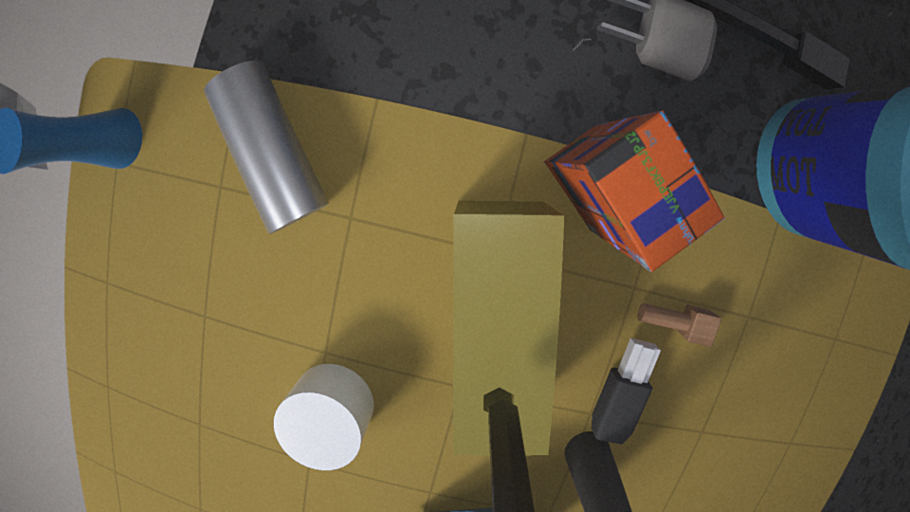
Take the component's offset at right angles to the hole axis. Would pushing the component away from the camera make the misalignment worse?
No

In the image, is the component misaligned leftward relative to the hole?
No

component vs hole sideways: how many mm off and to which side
0.9 mm, right
